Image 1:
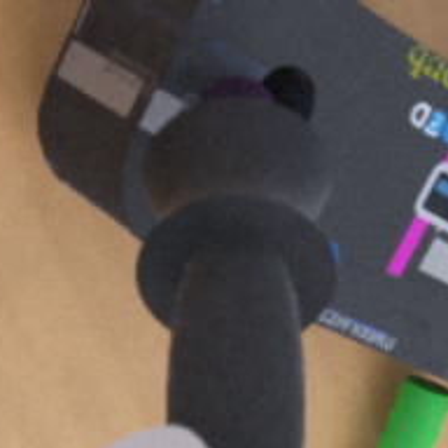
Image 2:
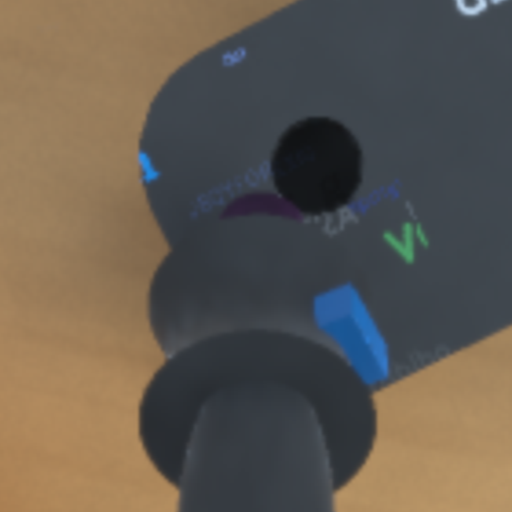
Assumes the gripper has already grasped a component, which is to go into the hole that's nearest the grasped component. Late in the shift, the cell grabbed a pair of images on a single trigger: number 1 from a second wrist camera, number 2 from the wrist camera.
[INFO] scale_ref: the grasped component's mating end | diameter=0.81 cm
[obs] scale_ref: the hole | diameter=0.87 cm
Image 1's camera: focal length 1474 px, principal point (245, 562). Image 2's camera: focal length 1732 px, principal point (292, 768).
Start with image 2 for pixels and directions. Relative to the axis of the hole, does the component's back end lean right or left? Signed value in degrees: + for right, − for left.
0

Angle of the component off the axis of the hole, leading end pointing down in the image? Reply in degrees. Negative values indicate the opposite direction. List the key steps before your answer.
Leading end at (261, 227)
30 mm back along its center line: (257, 446)
If it were straight, that would be at (252, 230)
The difference has a component of 221.1 px down in the image
At about 12.98 px/mm, that's 221.1 / 12.98 = 17.0 mm
Its back end leans asin(17.0 / 30) = 35° that way, so its leading end points up in the image
Answer: -35

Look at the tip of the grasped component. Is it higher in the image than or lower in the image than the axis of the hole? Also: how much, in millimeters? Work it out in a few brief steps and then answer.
Leading end at (261, 227), hole at (317, 166)
Gap along the axis ≈ 2.3 mm
Pushed straight in, it lands at (262, 227)
Its miss has a component of 61.6 px down in the image
Scale that way ≈ 11.25 px/mm
Offset = 61.6 / 11.25 = 5.5 mm
Answer: Lower, 5.5 mm
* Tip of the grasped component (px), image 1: (237, 107)
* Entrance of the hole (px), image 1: (283, 104)
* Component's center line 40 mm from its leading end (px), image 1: (235, 367)
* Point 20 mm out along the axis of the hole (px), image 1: (384, 157)
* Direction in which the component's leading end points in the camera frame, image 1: [0.00, -0.79, 0.61]
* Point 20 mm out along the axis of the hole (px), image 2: (319, 159)
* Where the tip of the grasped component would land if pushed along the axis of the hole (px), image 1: (226, 101)
